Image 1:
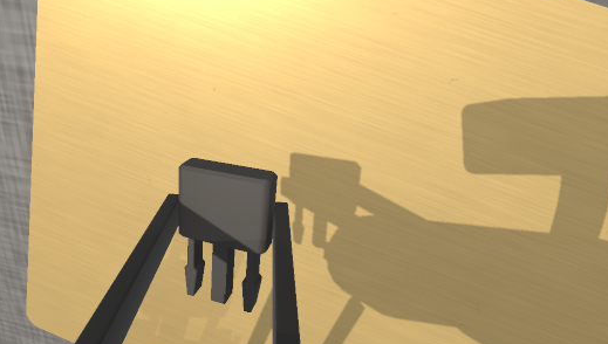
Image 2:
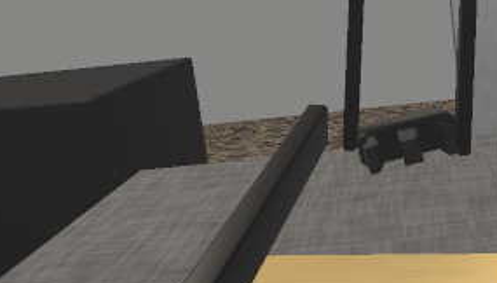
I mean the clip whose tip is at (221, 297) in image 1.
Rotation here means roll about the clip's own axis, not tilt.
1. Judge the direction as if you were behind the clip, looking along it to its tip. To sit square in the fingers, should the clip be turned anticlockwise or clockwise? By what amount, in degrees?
Anticlockwise, 16°
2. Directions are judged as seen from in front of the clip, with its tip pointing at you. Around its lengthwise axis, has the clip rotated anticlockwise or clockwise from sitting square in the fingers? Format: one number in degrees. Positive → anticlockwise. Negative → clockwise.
16
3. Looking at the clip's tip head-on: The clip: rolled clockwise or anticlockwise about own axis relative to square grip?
Anticlockwise
